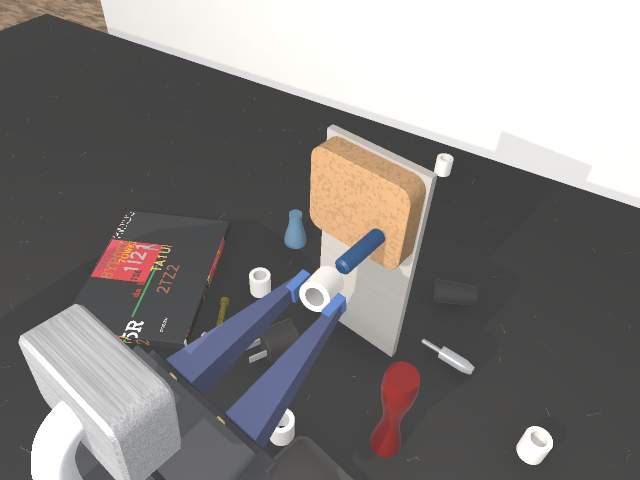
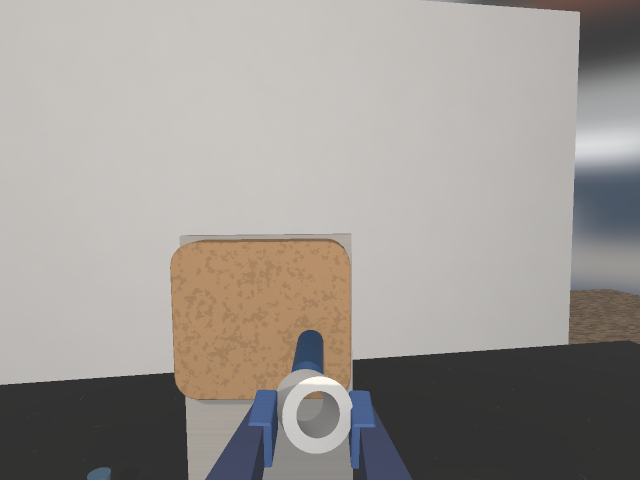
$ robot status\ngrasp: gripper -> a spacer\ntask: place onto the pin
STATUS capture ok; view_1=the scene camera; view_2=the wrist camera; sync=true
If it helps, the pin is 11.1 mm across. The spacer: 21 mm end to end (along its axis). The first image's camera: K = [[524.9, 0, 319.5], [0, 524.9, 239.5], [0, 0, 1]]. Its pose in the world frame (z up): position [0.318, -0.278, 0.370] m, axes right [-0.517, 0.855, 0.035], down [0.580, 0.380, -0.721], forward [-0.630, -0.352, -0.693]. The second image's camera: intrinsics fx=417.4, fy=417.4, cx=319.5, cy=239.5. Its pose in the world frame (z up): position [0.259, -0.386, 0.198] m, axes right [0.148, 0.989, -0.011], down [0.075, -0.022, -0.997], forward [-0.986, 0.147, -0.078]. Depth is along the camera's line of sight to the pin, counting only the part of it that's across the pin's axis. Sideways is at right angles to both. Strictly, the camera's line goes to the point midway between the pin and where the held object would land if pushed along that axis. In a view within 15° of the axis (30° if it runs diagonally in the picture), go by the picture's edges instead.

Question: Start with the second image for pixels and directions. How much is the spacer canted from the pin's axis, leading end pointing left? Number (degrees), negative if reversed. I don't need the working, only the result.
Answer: 11.0
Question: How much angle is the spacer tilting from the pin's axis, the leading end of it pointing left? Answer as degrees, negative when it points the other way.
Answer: 11.0
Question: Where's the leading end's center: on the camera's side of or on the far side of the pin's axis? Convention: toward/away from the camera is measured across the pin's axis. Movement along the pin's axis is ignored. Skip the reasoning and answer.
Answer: far side
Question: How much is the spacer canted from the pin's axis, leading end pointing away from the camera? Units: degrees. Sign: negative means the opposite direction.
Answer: 17.3
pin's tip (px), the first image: (340, 268)
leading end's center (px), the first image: (329, 280)
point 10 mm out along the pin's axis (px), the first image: (329, 277)
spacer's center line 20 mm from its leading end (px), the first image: (314, 296)
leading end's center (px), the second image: (304, 401)
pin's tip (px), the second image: (306, 379)
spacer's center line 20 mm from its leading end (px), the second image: (317, 414)
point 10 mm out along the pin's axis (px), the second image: (305, 392)
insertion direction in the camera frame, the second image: [0.01, -0.08, 1.00]
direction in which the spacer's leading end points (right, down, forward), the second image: [-0.21, 0.20, 0.96]
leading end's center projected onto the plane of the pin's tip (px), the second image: (306, 387)
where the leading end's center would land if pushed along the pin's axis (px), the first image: (340, 271)
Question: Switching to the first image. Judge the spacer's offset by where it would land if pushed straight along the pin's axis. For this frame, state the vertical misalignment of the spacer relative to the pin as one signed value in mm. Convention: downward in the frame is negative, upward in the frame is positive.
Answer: -1.1 mm
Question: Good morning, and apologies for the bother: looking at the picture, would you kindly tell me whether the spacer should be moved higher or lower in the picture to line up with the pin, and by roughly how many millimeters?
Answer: Higher, by 1.1 mm
